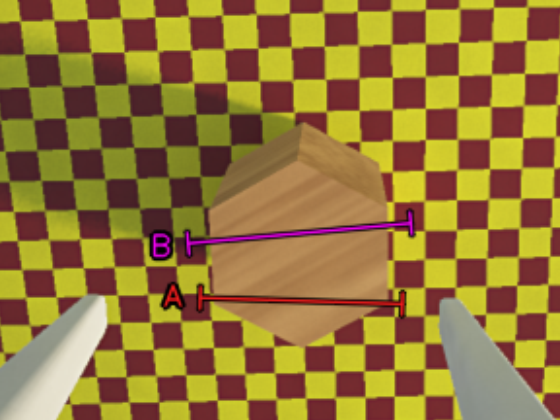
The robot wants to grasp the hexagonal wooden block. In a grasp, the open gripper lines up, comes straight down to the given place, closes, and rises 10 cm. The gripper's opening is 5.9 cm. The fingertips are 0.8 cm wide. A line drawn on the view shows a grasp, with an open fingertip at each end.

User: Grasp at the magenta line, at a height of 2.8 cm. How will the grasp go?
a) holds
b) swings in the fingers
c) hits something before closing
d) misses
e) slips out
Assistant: a
